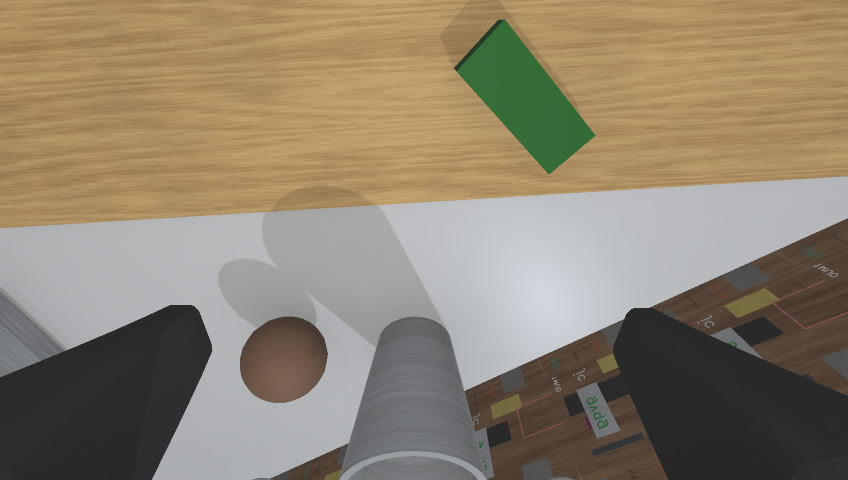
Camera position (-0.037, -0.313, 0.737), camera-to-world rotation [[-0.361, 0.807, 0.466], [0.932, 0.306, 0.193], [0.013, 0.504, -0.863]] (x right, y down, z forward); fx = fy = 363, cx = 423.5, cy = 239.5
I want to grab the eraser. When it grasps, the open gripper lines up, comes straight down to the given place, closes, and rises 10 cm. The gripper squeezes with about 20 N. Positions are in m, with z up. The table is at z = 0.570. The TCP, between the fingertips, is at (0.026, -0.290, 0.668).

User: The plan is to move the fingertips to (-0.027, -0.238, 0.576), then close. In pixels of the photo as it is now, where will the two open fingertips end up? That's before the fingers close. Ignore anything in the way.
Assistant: (450, 120) and (690, 124)

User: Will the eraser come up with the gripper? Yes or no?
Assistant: Yes

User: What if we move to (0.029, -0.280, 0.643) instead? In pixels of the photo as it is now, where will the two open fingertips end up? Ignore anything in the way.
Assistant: (277, 287) and (602, 289)

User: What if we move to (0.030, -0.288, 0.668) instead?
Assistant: (214, 341) and (618, 343)
